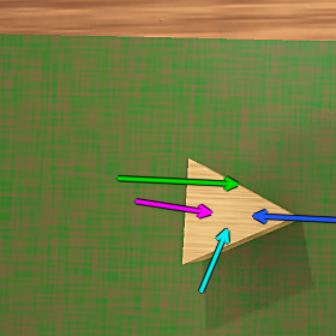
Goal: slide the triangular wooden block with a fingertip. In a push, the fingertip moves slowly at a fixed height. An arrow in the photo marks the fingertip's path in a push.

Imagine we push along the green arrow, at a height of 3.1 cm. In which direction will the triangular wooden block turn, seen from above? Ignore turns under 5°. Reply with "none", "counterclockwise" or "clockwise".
clockwise
